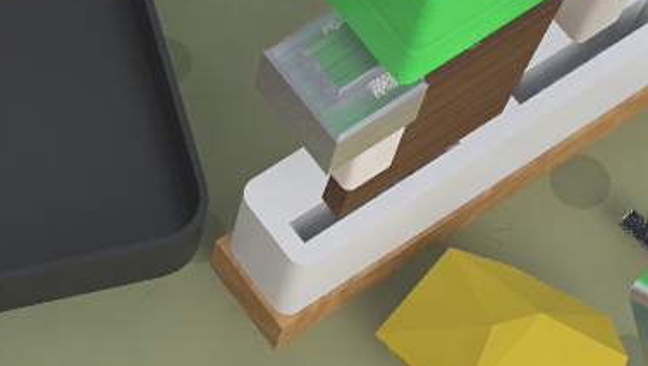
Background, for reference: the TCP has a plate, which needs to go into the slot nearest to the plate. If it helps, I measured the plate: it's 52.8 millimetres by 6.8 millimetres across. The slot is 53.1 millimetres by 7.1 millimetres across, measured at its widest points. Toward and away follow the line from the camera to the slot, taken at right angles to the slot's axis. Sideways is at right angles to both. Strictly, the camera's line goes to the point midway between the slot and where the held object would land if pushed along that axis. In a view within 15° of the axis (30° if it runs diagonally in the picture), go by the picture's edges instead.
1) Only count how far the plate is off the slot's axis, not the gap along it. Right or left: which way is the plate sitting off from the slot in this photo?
right
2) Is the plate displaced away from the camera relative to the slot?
No
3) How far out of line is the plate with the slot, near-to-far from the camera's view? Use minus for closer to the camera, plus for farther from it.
-5 mm
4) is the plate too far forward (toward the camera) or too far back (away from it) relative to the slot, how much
too far forward, 5 mm
